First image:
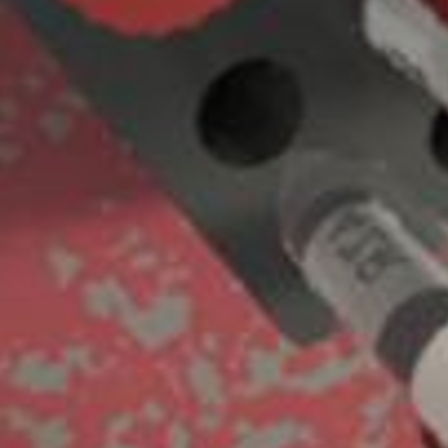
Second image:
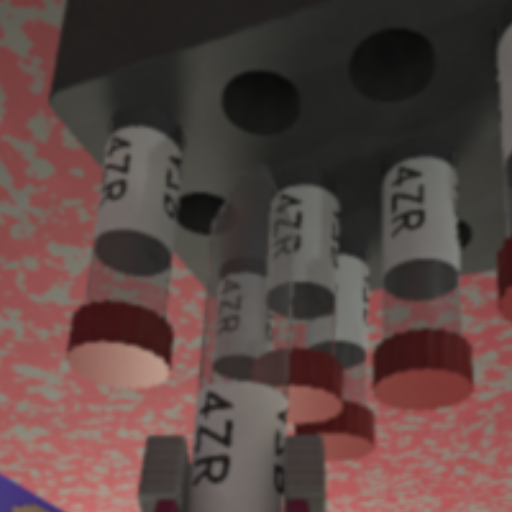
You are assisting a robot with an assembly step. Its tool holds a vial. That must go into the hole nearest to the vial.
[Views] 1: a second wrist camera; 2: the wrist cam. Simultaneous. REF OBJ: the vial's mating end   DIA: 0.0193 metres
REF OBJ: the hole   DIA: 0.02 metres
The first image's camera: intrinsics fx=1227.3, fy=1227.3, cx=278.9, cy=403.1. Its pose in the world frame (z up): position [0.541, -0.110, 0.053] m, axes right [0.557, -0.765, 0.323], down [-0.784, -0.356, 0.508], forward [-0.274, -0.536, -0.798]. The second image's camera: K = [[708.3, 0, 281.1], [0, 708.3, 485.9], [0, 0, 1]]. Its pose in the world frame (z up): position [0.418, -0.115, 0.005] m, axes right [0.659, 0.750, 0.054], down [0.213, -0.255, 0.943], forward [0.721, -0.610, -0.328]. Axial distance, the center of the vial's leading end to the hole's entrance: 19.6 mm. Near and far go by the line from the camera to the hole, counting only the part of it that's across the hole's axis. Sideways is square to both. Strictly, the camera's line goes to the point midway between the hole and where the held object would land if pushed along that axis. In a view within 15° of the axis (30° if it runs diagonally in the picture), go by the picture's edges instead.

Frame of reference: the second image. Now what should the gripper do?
It's lined up and straight, so slide it straight in.
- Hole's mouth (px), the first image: (251, 114)
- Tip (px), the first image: (294, 163)
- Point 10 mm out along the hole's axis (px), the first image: (273, 138)
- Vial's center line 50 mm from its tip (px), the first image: (444, 327)
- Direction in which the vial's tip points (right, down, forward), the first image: [-0.38, -0.57, 0.73]
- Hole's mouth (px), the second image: (261, 104)
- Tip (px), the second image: (257, 169)
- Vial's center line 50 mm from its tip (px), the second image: (245, 359)
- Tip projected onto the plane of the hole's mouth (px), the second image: (262, 104)
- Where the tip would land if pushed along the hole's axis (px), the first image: (250, 114)
